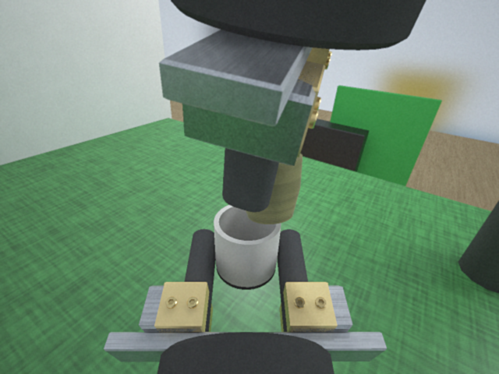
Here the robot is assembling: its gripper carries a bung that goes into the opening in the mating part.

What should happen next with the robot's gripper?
Swing the bung's tail end 6° right and 12° toward the camera, pivoting on its leading end. Move the bung 10 mm left and 2 mm away from the camera. Then push it straight in.
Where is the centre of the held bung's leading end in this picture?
[269, 213]
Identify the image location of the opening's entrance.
[247, 220]
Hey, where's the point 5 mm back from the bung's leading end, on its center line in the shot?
[269, 203]
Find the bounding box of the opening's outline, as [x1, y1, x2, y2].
[218, 204, 275, 240]
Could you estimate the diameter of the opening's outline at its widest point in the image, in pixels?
57
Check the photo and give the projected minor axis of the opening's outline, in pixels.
36
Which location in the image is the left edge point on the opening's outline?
[219, 218]
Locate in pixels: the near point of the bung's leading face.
[269, 224]
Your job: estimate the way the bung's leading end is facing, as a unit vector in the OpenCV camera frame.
[0.06, 0.95, 0.32]
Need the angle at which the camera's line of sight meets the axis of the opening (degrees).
51
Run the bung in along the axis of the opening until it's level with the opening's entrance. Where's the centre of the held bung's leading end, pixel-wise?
[268, 225]
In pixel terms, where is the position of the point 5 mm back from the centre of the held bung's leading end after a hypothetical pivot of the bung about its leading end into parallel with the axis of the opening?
[270, 204]
